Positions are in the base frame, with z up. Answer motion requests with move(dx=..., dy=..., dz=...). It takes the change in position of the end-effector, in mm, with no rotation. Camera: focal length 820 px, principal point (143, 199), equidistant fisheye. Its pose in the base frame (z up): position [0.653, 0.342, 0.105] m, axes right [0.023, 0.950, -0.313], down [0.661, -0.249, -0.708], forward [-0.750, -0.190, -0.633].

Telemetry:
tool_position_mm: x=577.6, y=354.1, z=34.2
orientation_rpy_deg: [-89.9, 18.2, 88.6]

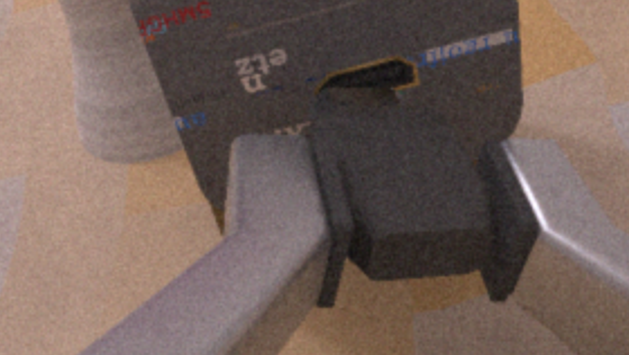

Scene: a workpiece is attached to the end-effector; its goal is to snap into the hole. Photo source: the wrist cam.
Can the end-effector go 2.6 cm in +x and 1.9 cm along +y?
move(dx=26.0, dy=19.0, dz=0.0)
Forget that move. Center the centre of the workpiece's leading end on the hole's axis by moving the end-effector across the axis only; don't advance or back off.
move(dx=0.0, dy=2.0, dz=1.5)
